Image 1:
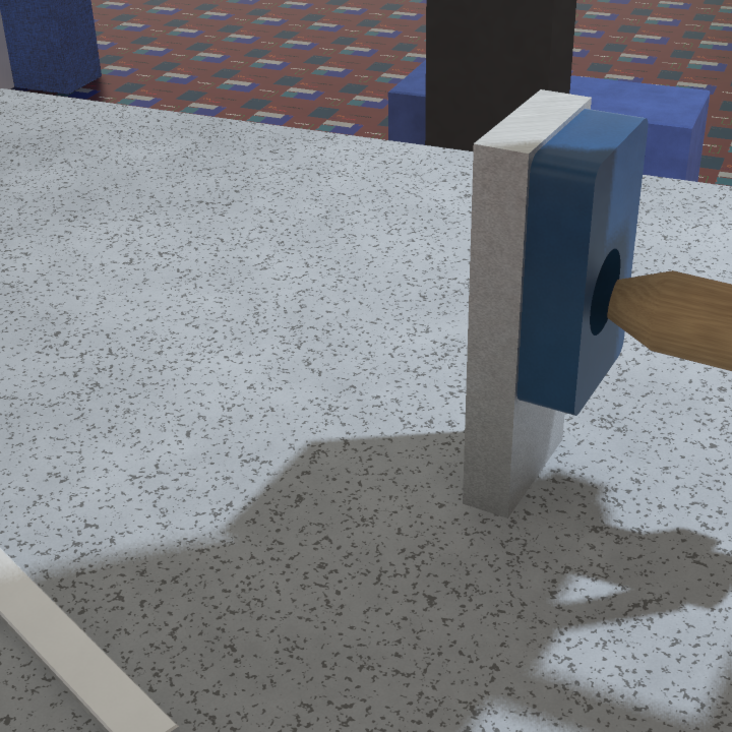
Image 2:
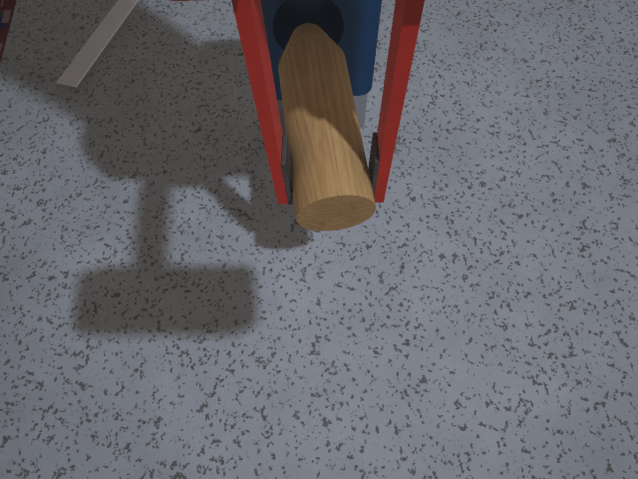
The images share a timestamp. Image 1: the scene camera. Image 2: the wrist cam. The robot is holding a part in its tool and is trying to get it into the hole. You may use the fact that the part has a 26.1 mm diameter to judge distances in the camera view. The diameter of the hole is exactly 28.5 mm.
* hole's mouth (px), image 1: (605, 292)
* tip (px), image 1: (613, 299)
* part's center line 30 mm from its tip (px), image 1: (707, 322)
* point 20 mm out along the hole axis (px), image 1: (666, 306)
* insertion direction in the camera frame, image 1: [-0.87, -0.24, 0.42]
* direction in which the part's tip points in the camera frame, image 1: [-0.91, -0.25, 0.33]
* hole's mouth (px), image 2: (308, 28)
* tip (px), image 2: (307, 37)
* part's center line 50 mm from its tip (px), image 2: (324, 140)
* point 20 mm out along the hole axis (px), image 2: (310, 64)
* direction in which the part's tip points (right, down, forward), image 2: [-0.13, -0.92, 0.37]
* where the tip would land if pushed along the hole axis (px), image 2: (307, 32)
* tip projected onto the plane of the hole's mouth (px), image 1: (604, 297)
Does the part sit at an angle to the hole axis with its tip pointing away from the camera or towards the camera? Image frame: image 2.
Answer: towards
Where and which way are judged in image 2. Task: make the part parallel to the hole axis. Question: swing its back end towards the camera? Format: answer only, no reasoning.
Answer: yes
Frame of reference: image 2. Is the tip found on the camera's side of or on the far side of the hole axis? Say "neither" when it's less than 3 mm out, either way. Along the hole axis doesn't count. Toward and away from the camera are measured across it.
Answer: neither
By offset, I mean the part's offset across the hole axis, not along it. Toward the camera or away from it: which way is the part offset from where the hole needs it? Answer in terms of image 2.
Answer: Away
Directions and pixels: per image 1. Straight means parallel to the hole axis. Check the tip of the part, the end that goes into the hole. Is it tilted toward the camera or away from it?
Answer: Toward the camera
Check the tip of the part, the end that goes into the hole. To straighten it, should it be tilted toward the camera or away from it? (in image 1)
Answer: Away from it
